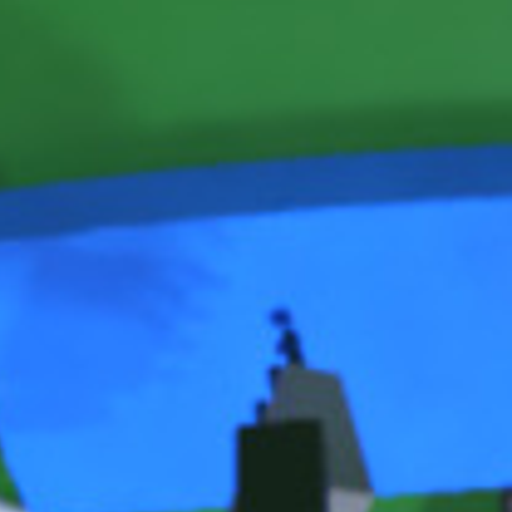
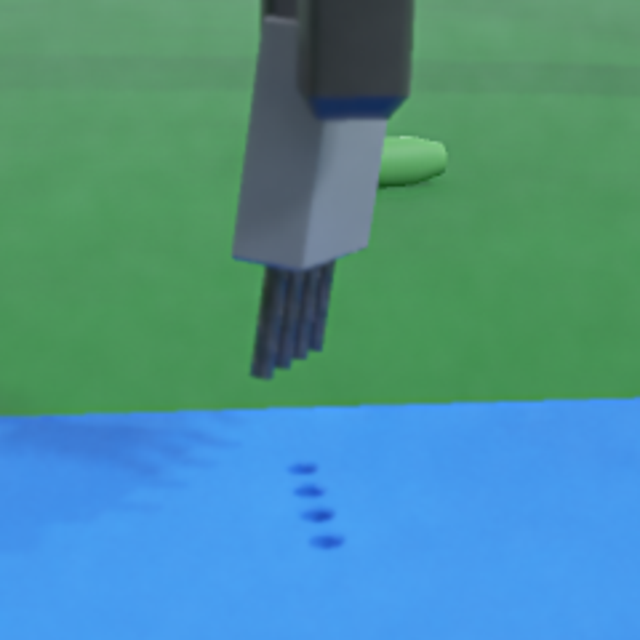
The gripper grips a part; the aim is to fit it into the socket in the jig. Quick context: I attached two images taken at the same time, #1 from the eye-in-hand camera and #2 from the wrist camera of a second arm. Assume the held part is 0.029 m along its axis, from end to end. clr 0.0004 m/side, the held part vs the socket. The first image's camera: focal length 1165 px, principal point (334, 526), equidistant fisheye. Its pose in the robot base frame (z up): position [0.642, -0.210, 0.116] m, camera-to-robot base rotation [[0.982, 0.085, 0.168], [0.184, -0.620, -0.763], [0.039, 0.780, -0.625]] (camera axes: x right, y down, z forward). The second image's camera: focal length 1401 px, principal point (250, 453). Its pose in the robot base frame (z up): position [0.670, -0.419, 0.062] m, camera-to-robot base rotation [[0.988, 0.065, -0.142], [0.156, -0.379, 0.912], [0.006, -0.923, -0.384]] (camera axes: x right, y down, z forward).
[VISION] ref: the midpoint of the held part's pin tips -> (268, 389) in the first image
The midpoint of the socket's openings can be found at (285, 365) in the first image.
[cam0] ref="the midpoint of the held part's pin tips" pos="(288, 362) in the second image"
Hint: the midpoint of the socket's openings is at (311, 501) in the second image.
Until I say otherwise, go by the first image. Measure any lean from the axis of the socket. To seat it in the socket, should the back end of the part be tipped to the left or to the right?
left

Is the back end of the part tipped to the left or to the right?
right

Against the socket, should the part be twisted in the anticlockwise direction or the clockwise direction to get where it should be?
anticlockwise

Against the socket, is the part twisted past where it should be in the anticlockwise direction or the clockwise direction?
clockwise

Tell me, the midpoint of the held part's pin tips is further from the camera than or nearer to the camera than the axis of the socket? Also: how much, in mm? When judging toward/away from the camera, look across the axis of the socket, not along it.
6.4 mm nearer

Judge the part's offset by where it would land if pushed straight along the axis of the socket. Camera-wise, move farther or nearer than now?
Farther

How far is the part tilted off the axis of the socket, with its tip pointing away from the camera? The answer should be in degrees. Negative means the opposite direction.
7

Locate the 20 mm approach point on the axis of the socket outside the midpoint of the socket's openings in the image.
(287, 487)

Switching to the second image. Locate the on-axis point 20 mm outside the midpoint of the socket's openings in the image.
(317, 280)

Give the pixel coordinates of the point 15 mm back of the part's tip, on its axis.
(312, 193)

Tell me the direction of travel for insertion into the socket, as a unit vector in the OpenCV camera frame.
[-0.01, 0.92, 0.38]

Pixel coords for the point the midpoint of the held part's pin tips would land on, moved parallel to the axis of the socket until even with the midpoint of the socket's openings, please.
(286, 472)

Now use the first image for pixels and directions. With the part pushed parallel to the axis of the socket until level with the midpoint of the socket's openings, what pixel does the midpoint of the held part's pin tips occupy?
(268, 326)

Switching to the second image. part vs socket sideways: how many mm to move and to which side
2.4 mm, right

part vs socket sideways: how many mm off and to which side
2.4 mm, left
